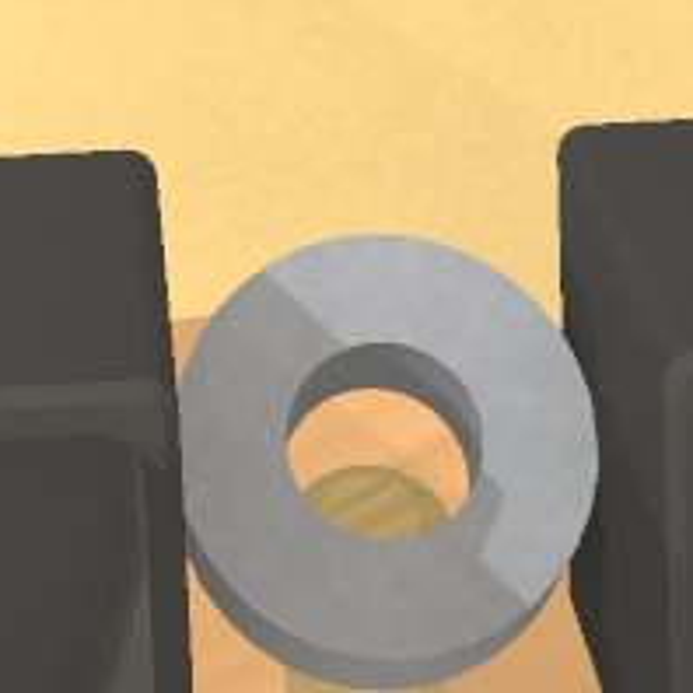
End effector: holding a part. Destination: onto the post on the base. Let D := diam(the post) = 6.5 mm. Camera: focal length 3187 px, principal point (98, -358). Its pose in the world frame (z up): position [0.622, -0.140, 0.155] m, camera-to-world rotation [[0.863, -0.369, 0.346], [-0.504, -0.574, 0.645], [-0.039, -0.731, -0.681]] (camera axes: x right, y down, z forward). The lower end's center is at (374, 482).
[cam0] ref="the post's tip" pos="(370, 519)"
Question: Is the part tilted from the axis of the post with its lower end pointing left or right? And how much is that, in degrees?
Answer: left, 3°
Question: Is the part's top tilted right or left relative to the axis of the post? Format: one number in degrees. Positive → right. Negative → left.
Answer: 3
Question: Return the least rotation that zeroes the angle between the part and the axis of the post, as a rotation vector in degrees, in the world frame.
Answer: [-17, 9, 0]
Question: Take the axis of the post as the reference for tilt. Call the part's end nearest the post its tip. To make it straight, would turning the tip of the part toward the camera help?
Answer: Yes
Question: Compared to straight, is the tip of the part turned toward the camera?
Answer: No
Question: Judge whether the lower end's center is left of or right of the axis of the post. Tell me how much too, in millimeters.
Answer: right, 0.1 mm
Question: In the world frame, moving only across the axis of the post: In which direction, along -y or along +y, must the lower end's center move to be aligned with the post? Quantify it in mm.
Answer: 0.0 mm
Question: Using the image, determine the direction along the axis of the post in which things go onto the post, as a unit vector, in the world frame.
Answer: [0.00, 0.00, -1.00]
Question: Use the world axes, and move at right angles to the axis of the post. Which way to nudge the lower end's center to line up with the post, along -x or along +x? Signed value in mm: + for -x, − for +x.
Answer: 0.1
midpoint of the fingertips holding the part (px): (364, 381)
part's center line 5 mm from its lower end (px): (382, 450)
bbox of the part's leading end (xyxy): [173, 285, 577, 690]
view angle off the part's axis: 14°
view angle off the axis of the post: 32°
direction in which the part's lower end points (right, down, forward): [0.02, 0.47, 0.88]
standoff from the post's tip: 2.6 mm
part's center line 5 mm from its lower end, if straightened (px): (377, 407)
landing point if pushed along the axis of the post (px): (373, 519)
